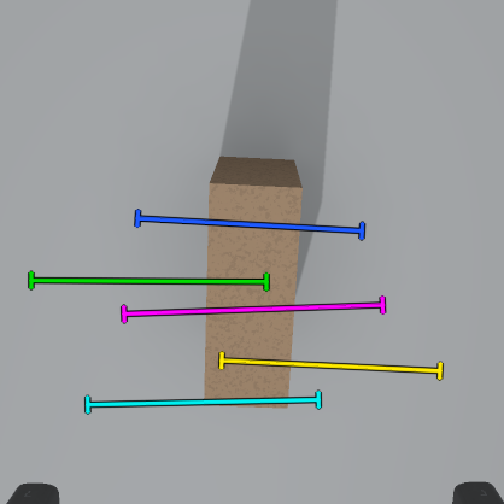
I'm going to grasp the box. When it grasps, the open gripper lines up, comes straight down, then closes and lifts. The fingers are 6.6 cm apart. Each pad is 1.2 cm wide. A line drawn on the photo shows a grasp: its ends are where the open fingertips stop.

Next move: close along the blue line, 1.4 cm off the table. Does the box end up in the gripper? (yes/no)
yes
